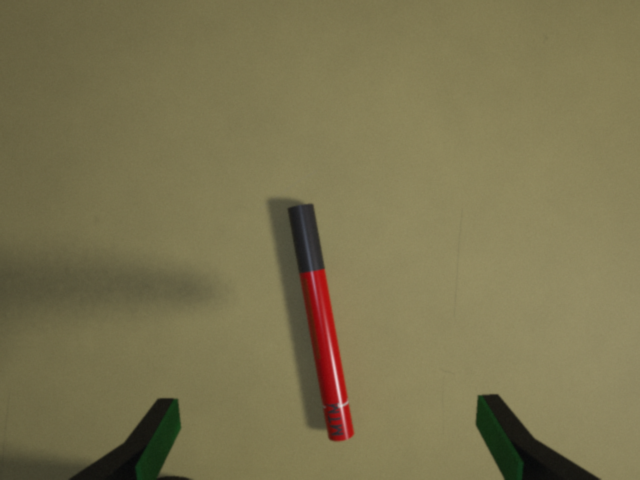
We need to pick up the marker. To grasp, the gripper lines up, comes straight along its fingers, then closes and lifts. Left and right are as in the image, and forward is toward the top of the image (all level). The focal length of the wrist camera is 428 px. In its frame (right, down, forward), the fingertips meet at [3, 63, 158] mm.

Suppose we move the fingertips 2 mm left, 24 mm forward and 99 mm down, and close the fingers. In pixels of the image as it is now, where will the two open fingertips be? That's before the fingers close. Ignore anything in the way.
[233, 310] and [414, 307]

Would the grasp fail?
No.

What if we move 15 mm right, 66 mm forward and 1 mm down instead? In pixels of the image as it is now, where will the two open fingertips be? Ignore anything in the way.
[222, 235] and [514, 230]

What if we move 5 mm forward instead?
[180, 398] and [475, 395]

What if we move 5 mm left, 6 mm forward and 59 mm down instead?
[209, 356] and [424, 353]

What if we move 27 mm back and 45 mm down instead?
[211, 434] and [442, 431]

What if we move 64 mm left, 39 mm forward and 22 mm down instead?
[50, 300] and [305, 296]

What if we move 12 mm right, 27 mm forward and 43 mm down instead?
[237, 321] and [469, 318]
